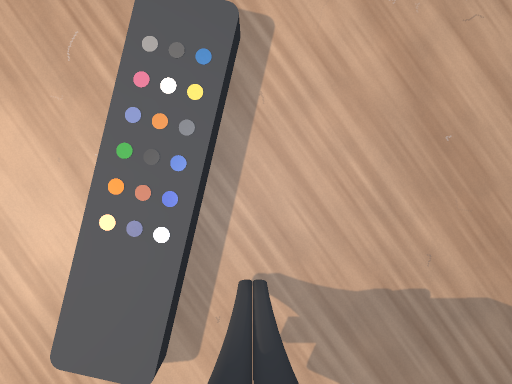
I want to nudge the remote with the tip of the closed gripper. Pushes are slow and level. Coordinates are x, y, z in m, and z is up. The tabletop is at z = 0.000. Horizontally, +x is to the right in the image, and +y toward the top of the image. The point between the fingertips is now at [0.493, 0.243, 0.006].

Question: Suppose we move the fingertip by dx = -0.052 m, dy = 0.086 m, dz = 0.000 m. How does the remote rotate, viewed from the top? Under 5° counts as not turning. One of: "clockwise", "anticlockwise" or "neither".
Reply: anticlockwise

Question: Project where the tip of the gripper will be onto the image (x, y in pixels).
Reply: [143, 104]

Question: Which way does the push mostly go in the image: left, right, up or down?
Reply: up

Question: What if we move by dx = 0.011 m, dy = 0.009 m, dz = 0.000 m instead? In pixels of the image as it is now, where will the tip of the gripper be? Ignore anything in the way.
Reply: [276, 264]

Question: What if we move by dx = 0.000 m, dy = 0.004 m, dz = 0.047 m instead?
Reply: [254, 315]

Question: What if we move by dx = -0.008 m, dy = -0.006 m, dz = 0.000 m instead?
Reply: [236, 297]
